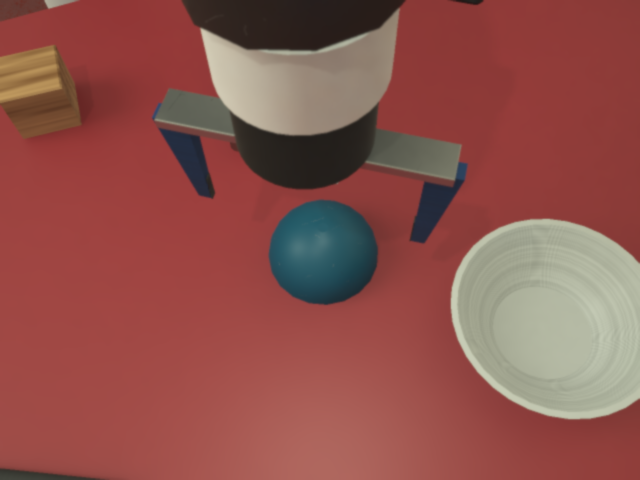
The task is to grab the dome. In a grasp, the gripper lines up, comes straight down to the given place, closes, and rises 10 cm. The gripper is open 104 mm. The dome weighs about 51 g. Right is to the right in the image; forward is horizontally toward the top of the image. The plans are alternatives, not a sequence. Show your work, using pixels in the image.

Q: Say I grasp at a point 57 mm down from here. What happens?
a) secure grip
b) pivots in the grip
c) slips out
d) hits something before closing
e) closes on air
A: Open fingertips: [228, 246] and [399, 284]
Their height above the table: 22 mm
Way in: clear.
The fingers overlap it by 8 mm from their tips.
They meet a corner or a slope.
That's too steep for friction to hold.
Answer: c

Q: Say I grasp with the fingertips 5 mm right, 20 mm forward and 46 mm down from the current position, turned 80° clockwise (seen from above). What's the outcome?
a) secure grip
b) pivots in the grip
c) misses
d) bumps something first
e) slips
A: Open fingertips: [313, 307] and [327, 154]
Their height above the table: 32 mm
Way in: clear.
The fingers overlap it by 2 mm from their tips.
They meet a corner or a slope.
That's too steep for friction to hold.
Answer: e
